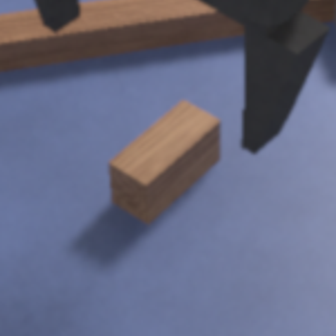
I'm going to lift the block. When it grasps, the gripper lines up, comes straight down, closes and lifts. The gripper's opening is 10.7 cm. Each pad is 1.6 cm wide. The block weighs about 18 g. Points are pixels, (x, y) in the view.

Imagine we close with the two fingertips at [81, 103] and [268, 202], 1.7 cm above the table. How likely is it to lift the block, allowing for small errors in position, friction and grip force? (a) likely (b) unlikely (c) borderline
a
